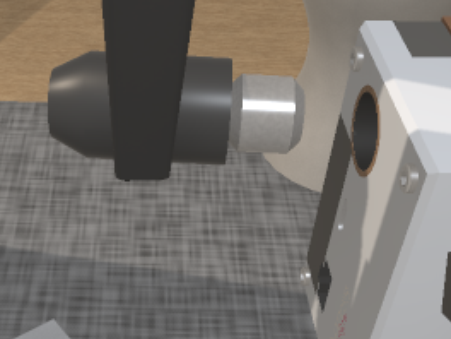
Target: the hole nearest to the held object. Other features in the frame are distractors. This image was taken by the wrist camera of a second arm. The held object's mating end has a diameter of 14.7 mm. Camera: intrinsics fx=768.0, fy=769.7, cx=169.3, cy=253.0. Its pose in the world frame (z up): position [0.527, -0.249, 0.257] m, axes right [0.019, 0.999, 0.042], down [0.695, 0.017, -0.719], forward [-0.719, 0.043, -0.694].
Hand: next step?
Tilt the held object's tail end 3° toward the bottom of the picture and 5° to the near side, pivoting on its tip. Move the held object 3 mm toward the bottom of the picture and 2 mm to the far side. Then push it straight in.
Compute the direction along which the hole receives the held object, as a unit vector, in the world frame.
[-0.03, 1.00, 0.00]
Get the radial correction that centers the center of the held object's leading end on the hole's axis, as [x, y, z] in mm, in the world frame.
[-0.1, 0.0, -3.5]
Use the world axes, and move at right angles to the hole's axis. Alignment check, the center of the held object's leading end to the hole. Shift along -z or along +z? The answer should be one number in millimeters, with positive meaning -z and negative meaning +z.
4
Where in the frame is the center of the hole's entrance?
(364, 131)
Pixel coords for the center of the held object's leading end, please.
(300, 116)
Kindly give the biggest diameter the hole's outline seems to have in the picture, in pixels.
79
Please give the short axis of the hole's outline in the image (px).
25
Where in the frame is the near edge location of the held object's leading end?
(304, 115)
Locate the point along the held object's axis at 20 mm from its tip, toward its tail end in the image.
(196, 110)
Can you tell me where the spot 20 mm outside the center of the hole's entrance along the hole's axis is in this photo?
(264, 131)
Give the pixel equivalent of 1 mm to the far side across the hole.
1.6
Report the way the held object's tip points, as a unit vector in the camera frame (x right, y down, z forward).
[1.00, 0.05, -0.01]
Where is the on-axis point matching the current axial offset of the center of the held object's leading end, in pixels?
(297, 131)
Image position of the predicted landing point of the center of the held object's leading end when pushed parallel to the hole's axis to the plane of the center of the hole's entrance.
(369, 116)
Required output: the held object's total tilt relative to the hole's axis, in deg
6
